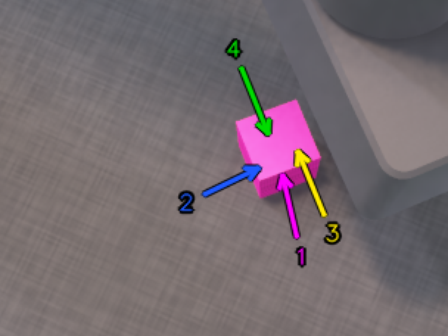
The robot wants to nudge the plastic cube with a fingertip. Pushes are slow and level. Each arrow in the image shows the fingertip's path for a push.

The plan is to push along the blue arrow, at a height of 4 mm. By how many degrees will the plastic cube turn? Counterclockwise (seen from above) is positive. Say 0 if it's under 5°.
0
